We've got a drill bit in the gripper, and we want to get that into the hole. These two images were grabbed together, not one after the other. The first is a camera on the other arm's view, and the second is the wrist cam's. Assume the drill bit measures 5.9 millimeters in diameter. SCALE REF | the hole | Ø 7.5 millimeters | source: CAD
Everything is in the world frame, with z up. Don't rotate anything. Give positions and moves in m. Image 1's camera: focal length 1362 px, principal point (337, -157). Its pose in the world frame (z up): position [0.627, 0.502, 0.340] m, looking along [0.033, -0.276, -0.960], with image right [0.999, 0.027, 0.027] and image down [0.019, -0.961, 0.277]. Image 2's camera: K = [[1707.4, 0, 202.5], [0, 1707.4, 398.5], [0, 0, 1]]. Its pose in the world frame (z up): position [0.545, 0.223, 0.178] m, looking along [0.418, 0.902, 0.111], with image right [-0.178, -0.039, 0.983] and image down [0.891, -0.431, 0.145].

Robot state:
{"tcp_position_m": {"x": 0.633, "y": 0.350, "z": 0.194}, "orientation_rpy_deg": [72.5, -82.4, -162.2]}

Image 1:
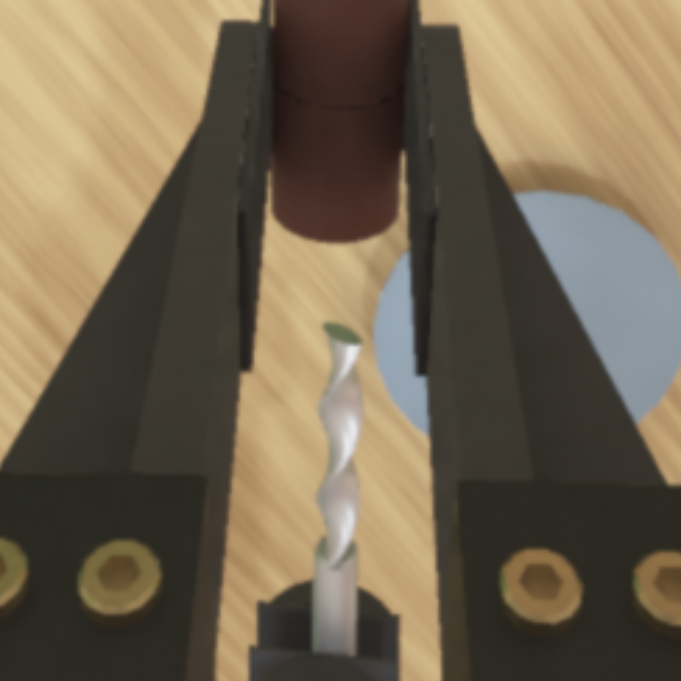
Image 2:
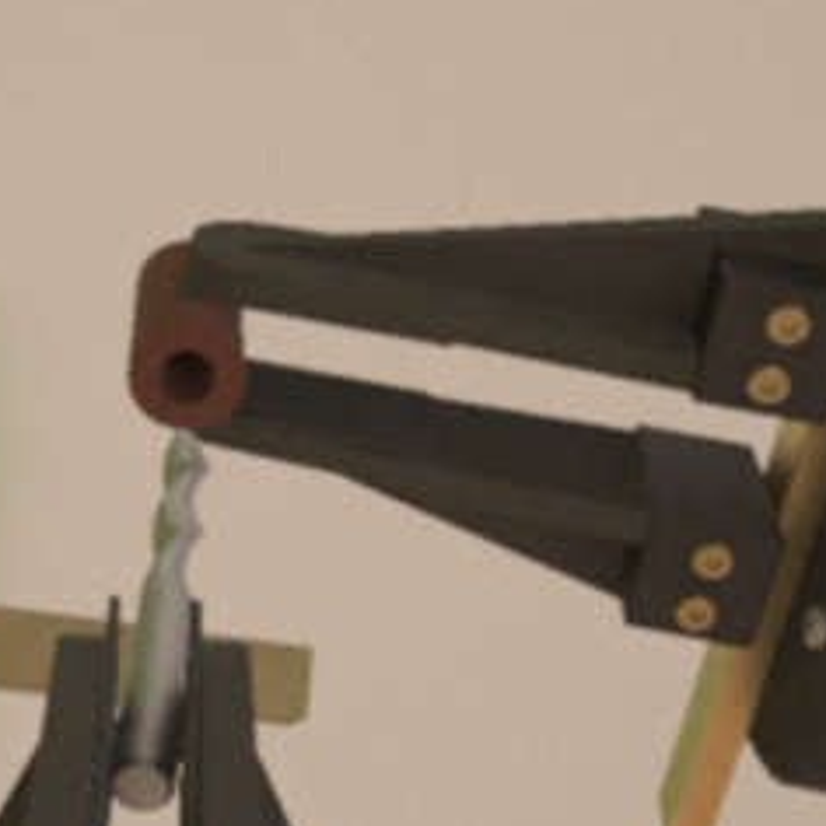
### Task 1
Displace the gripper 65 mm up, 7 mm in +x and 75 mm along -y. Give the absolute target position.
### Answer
{"x": 0.640, "y": 0.275, "z": 0.259}
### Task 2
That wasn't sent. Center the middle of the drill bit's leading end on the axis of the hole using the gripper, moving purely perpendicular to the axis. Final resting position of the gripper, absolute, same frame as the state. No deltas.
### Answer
{"x": 0.632, "y": 0.350, "z": 0.193}
